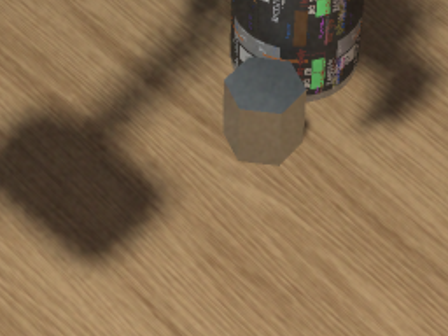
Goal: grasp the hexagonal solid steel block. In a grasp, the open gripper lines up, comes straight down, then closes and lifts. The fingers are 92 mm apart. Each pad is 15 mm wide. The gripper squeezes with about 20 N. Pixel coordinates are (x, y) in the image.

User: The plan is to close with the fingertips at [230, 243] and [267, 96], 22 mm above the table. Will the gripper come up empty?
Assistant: Yes.
